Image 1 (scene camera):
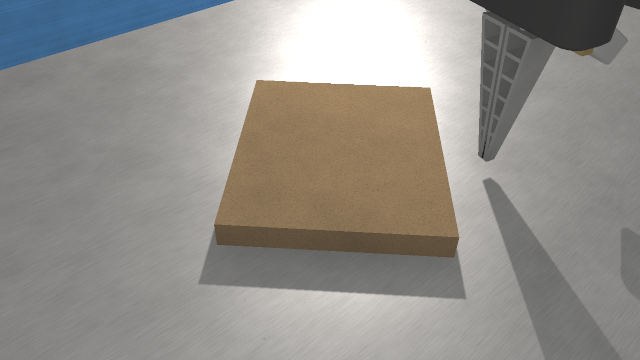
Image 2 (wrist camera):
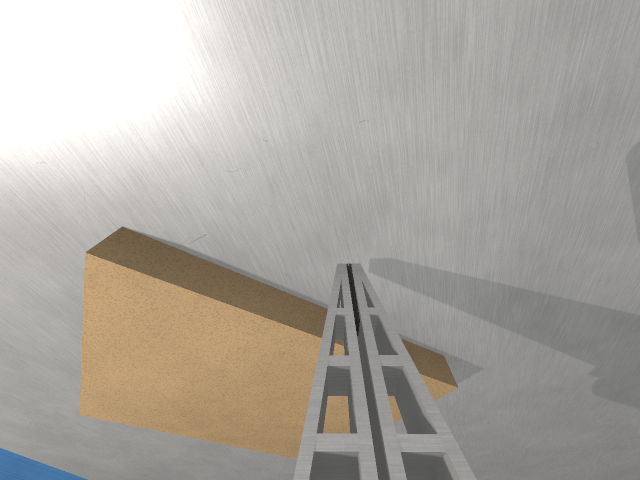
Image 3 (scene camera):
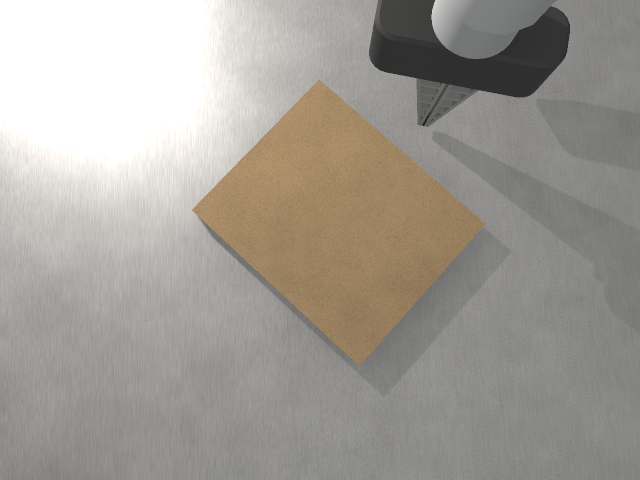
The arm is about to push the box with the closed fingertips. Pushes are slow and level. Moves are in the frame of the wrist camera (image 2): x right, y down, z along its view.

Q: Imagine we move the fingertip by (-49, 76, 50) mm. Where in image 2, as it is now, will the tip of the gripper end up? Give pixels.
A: (265, 376)

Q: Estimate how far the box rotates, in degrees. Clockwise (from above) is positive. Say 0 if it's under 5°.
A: 0

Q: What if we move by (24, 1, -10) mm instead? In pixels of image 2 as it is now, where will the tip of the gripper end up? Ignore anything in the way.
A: (410, 277)

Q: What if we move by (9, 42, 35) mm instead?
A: (356, 333)
